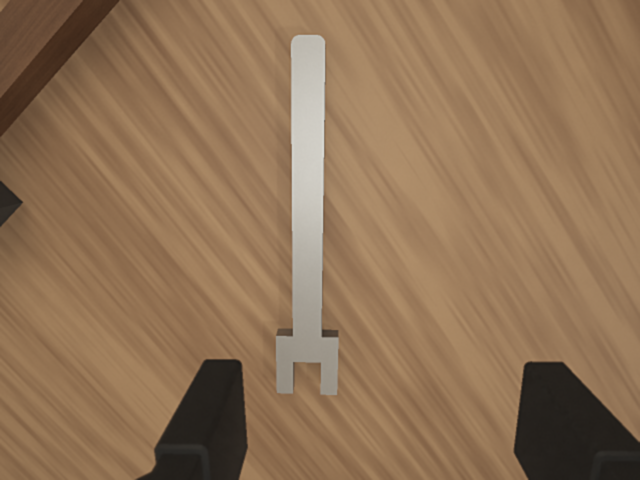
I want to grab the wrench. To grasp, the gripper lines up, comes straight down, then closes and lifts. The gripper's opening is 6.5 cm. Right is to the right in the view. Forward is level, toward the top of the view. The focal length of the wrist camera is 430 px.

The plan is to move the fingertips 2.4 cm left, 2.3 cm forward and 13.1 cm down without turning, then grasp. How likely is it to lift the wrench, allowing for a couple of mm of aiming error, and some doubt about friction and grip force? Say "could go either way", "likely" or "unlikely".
likely

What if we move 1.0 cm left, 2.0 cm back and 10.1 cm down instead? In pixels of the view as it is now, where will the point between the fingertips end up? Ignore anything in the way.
(336, 309)

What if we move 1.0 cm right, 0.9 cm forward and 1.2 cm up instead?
(433, 405)

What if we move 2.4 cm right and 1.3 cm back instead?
(475, 456)
